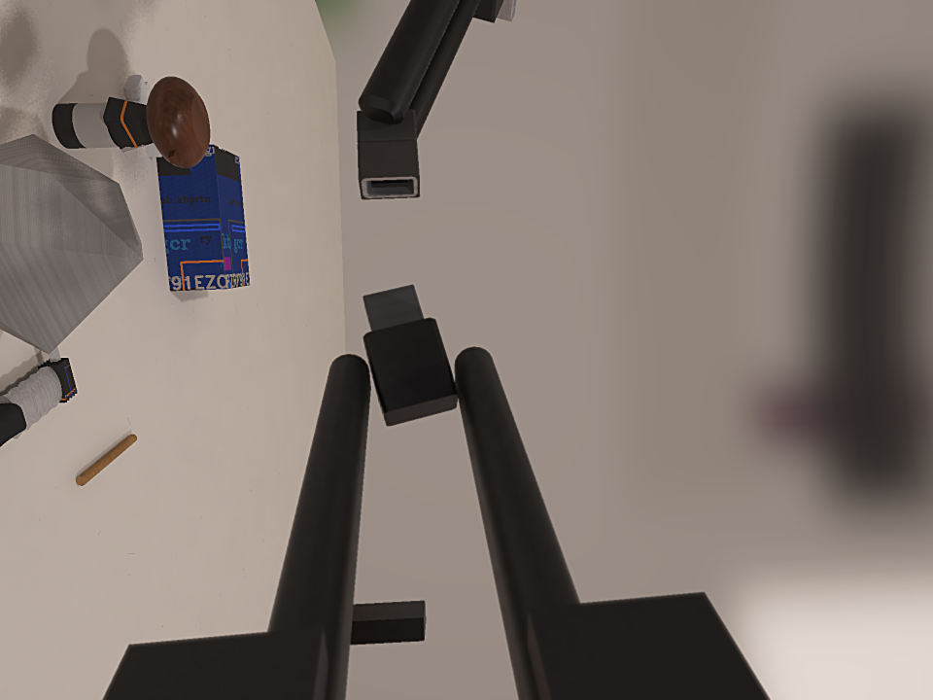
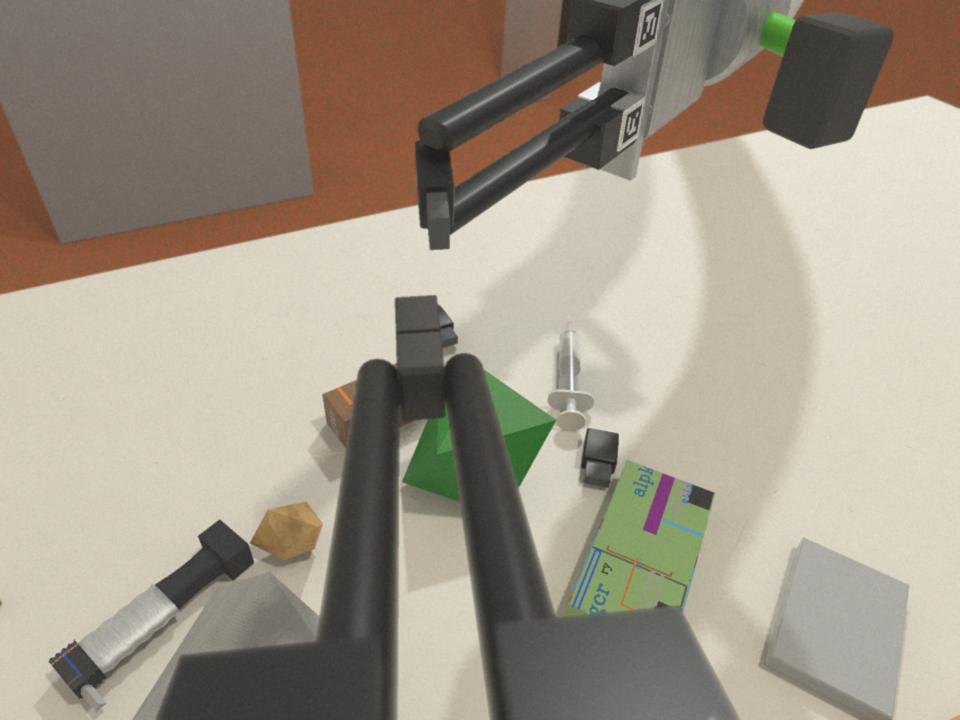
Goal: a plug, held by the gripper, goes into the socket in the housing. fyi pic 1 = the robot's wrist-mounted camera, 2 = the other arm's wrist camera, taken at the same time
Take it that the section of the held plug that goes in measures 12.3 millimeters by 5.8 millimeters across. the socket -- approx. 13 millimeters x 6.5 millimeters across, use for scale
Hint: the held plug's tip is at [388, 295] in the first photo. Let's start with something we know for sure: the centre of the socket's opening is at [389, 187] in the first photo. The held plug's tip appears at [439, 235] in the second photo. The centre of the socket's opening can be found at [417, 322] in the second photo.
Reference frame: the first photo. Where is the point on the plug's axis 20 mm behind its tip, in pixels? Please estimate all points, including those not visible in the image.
[410, 370]

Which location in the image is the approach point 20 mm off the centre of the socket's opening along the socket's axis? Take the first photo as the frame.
[393, 249]

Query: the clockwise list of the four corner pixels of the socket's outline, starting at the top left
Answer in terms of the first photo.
[364, 180], [413, 178], [414, 194], [366, 195]

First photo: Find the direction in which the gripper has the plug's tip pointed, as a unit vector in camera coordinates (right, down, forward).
[-0.28, -0.88, 0.38]

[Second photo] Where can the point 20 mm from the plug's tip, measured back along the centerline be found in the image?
[434, 185]

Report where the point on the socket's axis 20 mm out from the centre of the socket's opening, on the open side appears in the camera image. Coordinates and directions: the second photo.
[414, 271]

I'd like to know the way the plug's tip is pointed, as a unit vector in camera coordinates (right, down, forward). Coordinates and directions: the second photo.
[0.11, 0.83, -0.55]

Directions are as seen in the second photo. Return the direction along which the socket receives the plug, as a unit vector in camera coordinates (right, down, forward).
[0.11, 0.70, -0.70]

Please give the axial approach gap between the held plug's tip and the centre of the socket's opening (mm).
38

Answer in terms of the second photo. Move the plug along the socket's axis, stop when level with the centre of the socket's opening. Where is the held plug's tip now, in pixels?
[449, 325]

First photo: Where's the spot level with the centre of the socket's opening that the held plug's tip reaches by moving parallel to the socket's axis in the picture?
[383, 168]

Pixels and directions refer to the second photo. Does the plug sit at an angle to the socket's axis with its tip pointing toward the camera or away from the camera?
Away

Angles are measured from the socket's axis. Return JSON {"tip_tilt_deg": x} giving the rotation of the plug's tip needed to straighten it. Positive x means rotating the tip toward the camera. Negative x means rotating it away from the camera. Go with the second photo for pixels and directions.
{"tip_tilt_deg": 12}

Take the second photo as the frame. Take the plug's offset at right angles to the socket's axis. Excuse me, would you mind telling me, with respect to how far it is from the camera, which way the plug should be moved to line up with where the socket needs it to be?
Nearer the camera

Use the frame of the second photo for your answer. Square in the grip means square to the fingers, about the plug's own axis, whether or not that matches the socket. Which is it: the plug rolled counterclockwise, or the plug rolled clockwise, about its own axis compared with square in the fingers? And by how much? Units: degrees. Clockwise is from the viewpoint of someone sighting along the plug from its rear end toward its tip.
0 degrees
